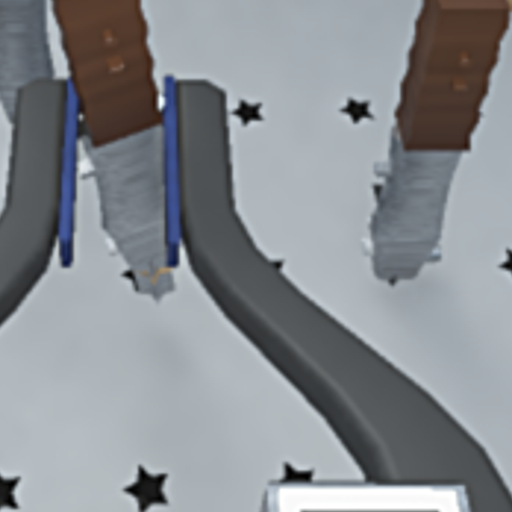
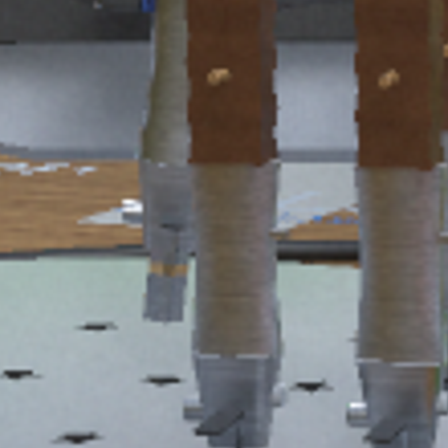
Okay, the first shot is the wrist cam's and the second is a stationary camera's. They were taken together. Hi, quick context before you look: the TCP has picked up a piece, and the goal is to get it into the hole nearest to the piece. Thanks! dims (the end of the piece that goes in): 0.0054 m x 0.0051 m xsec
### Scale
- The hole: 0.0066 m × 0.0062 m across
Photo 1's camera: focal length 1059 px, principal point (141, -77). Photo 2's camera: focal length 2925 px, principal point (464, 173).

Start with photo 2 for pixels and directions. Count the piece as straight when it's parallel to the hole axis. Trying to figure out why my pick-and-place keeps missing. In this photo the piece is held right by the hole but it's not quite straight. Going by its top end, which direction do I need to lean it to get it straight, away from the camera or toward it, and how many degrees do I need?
Toward the camera, 2°

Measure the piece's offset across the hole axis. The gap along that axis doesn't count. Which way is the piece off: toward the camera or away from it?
Away from the camera, 6.7 mm.

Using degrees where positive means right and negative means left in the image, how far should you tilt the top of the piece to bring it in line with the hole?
-7°

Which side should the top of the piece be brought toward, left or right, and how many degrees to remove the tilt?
Left, 7°
